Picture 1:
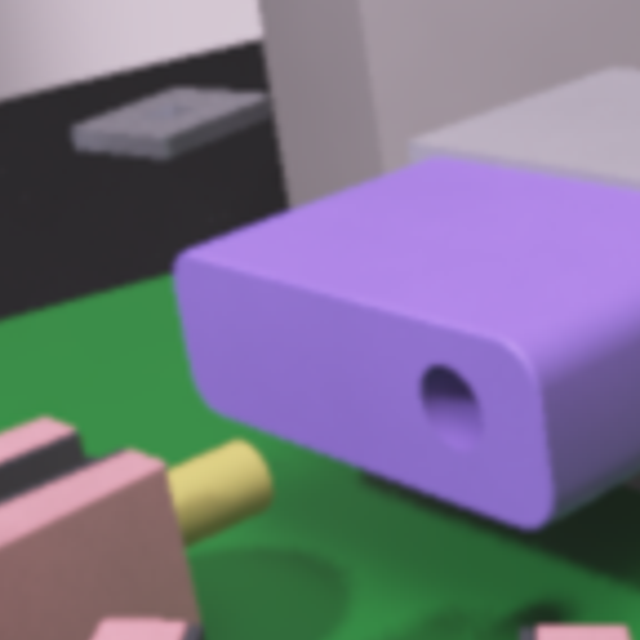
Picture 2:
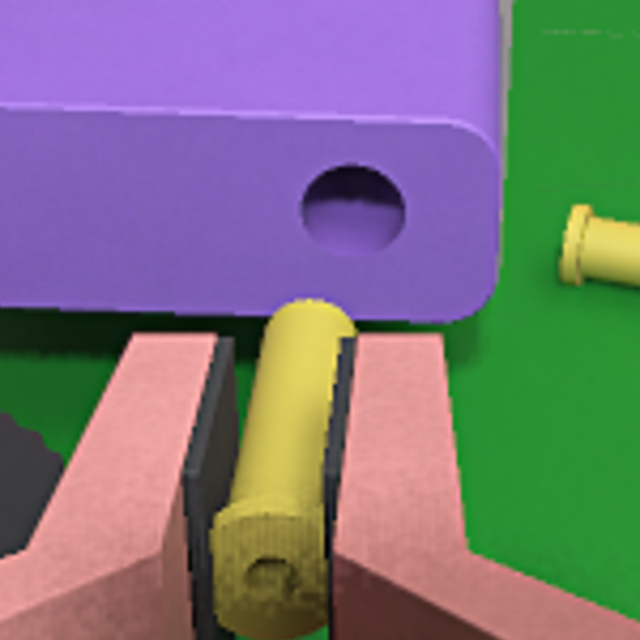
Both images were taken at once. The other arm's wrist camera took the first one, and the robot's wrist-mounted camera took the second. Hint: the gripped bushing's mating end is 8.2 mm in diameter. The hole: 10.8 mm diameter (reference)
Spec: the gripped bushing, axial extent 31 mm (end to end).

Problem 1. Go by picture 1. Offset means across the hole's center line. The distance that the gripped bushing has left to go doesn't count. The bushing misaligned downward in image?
No
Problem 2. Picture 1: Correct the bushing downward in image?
Yes
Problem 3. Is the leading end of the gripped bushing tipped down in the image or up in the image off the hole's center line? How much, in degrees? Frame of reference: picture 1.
1° down
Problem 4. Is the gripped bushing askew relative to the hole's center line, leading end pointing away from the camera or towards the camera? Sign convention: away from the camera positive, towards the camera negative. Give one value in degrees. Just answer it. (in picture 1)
1
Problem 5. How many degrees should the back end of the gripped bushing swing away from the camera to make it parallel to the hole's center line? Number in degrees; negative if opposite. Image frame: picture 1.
1
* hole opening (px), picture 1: x=451, y=407
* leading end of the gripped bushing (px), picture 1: x=248, y=477
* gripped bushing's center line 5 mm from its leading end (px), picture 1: x=212, y=494
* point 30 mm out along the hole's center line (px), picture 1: x=247, y=508
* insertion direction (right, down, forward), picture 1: [0.69, -0.33, 0.64]
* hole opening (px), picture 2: x=353, y=211
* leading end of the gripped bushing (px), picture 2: x=311, y=340
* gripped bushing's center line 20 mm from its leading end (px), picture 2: x=288, y=479
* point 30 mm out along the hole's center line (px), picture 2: x=327, y=378
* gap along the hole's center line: 28.0 mm
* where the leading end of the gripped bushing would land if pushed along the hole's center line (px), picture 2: x=338, y=189
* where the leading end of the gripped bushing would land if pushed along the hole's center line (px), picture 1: x=439, y=384
